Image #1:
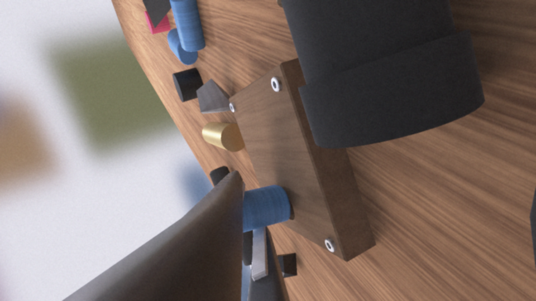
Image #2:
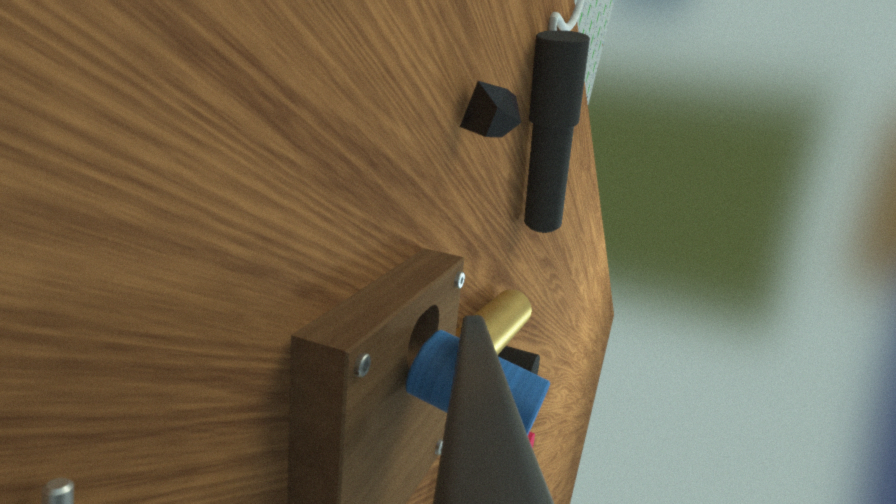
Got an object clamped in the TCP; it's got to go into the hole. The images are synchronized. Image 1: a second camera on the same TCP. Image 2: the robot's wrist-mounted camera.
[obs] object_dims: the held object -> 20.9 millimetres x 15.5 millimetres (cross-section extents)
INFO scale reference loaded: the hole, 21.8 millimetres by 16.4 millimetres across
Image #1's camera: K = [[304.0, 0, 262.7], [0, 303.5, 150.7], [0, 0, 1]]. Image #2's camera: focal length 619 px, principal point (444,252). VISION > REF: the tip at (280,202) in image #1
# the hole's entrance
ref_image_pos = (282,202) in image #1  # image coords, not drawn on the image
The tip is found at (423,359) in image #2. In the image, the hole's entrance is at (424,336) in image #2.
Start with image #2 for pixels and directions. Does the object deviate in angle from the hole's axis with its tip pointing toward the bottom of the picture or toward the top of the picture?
Up
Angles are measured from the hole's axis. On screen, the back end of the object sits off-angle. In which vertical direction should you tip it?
Up
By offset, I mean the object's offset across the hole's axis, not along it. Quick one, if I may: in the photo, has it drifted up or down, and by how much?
Down, 5.9 mm
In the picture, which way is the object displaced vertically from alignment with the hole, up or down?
Down
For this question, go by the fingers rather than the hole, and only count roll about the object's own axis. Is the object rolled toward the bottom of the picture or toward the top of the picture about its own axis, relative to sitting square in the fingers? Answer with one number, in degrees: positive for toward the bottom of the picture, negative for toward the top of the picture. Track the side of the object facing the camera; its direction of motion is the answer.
1
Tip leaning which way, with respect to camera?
Toward the camera.
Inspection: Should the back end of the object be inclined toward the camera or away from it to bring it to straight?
The back end should be inclined 5° toward the camera.
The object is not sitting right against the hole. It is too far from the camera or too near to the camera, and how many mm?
Too near to the camera, by 4.4 mm.
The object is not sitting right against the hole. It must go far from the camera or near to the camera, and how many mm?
Far from the camera, by 4.4 mm.
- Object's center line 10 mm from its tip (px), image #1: (260,207)
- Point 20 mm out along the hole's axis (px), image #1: (244,220)
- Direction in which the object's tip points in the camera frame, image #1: [0.93, -0.16, 0.34]
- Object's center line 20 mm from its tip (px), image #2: (491,393)
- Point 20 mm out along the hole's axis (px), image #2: (493,355)
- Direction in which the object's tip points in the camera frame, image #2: [-0.89, -0.39, 0.25]
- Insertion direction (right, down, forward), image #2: [-0.92, -0.21, 0.32]
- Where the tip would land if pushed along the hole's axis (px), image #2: (412,356)
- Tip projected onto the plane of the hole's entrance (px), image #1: (286,199)
